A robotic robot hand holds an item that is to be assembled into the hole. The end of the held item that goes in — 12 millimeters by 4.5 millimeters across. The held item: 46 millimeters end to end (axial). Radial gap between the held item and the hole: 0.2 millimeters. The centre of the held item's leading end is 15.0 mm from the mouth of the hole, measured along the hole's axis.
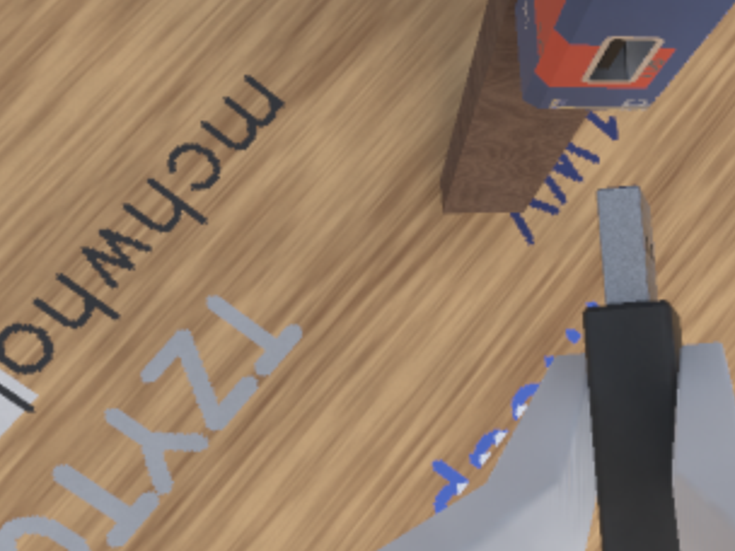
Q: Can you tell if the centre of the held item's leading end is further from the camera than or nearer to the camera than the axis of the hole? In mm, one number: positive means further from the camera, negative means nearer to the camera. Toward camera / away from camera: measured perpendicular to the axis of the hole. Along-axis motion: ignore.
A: -0.4
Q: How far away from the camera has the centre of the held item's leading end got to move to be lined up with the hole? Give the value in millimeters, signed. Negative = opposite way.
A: 0.4
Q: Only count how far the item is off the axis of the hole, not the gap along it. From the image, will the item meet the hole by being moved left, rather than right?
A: No
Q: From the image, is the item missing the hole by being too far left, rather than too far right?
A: Yes
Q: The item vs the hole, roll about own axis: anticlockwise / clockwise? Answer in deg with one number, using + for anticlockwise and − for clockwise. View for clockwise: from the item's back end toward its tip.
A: 21
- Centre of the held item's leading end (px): (624, 198)
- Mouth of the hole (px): (621, 61)
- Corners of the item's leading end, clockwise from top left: (595, 188), (639, 184), (650, 206), (610, 210)
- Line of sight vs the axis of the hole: 70°
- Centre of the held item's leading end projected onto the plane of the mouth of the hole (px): (612, 60)
